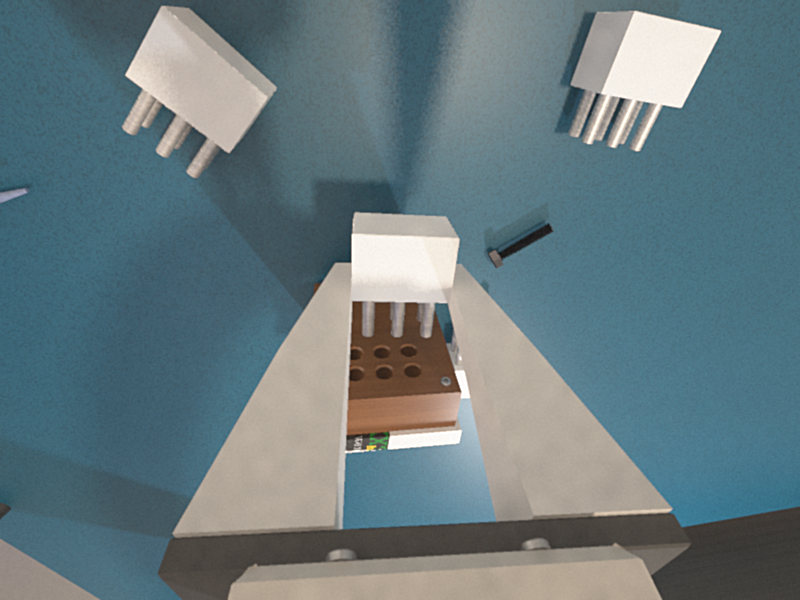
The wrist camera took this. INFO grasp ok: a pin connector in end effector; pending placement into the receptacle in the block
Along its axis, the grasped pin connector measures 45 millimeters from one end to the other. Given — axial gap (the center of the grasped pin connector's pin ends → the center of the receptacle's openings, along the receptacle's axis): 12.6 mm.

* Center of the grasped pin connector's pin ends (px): (395, 325)
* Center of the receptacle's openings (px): (382, 361)
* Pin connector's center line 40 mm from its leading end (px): (402, 236)
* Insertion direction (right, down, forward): [-0.05, 0.81, 0.58]
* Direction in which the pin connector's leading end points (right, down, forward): [-0.07, 0.87, 0.49]
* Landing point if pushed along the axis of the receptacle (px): (394, 347)
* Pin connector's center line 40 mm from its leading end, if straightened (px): (400, 241)
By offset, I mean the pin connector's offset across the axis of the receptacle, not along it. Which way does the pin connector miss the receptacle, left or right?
right
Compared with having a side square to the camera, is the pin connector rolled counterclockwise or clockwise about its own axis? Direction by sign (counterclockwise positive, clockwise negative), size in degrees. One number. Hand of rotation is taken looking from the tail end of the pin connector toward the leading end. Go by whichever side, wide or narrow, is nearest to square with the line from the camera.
6
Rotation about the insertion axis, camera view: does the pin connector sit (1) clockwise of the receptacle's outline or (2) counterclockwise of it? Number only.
1
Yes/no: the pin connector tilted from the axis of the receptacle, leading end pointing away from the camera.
No
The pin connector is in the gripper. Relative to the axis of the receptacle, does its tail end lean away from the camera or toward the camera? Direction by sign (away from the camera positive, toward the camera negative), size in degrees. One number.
6
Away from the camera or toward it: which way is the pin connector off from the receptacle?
away
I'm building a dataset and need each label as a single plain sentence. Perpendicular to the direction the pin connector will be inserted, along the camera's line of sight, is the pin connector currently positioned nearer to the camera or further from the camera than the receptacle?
It is positioned further from the camera.
